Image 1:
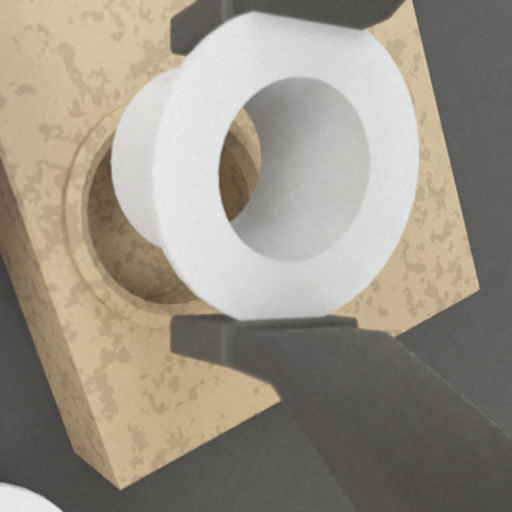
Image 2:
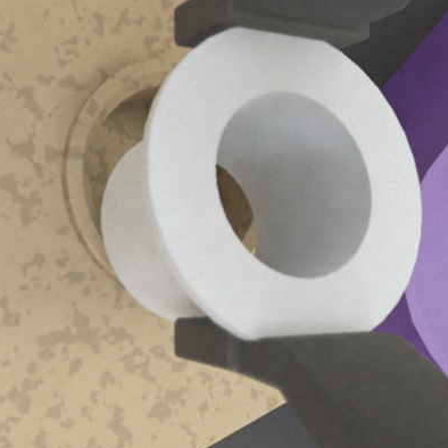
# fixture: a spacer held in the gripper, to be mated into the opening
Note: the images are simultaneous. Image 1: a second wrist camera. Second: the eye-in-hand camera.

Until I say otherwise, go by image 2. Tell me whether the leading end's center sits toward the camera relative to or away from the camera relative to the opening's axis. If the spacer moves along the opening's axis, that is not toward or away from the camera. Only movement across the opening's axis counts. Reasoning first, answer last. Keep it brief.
Image 2: leading end at (192, 226), opening at (183, 179)
Image 1: leading end at (198, 162), opening at (178, 212)
Let g be the gap along the axis, d the offset away from image 2's camera, and s the offset downward in image 2
s ≈ 8.4 mm
In image 2 it looks -0.7 mm out along the axis: 0.49 g + 0.87 d - 0.06 s = -0.7
In image 1 it looks 4.0 mm out along the axis: 0.47 g - 0.87 d - 0.12 s = 4.0
Solving: g = 5.0 mm, d = -3.0 mm
Final answer: toward
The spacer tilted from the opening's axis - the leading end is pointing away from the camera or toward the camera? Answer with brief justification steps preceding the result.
If it were straight, the spacer would be seen about 29° from end-on
It's seen about 32° from end-on
Its back end leans 32 - 29 = 3° away from the camera, so its leading end points toward the camera
Final answer: toward
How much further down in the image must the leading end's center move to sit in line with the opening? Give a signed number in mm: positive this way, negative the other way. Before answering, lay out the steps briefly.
Leading end at (192, 226), opening at (183, 179)
Gap along the axis ≈ 5.0 mm
Pushed straight in, it lands at (178, 228)
Its miss has a component of 47.7 px down in the image
Scale that way ≈ 5.67 px/mm
Offset = 47.7 / 5.67 = 8.4 mm
Final answer: -8.4
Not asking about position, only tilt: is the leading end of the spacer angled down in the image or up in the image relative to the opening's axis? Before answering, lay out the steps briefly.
Leading end at (192, 226)
20 mm back along its center line: (259, 199)
If it were straight, that would be at (259, 217)
The difference has a component of 17.3 px up in the image
At about 6.86 px/mm, that's 17.3 / 6.86 = 2.5 mm
Its back end leans asin(2.5 / 20) = 7° that way, so its leading end points down in the image
Final answer: down
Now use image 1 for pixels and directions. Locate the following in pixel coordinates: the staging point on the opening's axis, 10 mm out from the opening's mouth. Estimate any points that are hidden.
(206, 211)
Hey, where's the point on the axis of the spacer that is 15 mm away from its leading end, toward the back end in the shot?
(244, 166)
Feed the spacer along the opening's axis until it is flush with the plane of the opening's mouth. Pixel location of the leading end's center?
(185, 164)
